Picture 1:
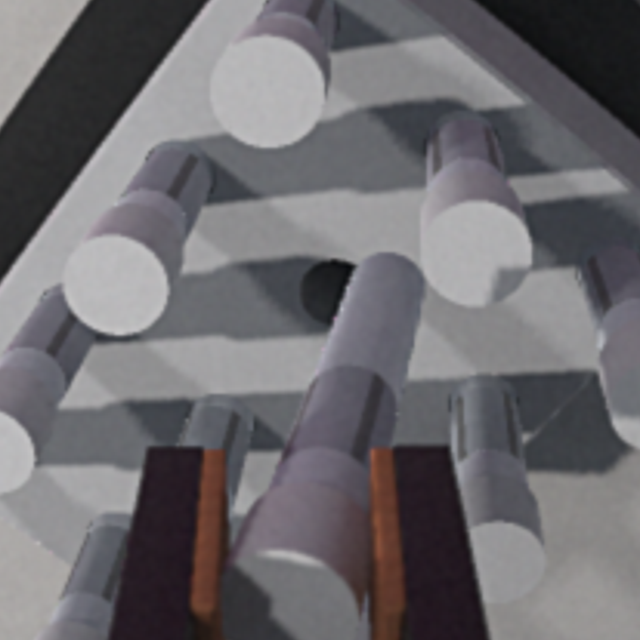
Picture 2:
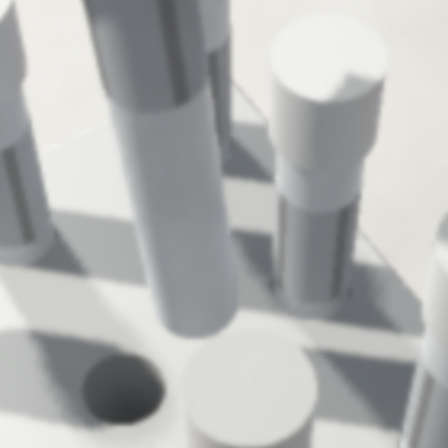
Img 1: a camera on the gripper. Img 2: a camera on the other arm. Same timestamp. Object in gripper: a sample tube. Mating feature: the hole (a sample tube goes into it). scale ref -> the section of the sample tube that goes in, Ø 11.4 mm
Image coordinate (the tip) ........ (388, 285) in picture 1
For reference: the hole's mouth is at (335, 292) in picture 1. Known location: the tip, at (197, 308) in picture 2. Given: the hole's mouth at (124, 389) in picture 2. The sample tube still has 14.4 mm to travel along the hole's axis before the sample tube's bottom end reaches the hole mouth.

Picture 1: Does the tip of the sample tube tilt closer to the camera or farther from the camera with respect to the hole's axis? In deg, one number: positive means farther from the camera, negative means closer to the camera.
+1
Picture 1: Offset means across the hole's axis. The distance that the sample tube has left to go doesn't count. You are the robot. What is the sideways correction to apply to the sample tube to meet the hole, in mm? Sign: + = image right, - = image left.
-8.1 mm
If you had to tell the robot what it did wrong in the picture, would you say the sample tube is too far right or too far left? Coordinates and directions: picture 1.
I'd say it's too far right.
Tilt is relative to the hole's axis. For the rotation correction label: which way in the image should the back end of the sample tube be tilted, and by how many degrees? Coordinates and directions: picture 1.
Right, 5°
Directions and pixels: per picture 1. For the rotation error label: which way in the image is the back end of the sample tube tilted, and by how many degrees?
Left, 5°
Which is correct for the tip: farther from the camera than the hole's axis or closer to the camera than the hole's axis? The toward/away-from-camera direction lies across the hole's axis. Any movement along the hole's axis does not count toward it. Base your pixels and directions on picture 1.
closer
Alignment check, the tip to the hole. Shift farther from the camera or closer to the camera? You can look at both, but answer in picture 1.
farther
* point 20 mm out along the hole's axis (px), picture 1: (328, 343)
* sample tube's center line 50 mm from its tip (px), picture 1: (341, 437)
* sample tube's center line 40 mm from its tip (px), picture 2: (157, 89)
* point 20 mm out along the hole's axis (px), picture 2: (111, 311)
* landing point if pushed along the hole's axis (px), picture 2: (200, 363)
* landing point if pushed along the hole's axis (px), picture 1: (390, 251)
